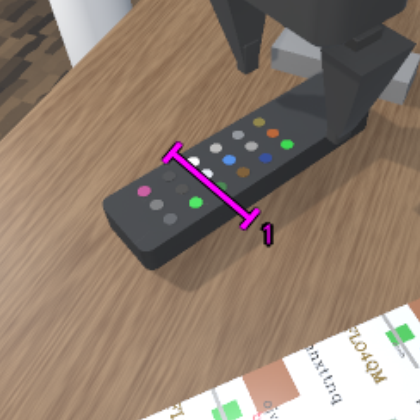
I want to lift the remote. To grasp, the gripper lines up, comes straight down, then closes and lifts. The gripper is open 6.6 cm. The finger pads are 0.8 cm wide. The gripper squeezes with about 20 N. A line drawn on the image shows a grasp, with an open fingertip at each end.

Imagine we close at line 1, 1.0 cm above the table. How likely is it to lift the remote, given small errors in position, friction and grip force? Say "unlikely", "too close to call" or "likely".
likely
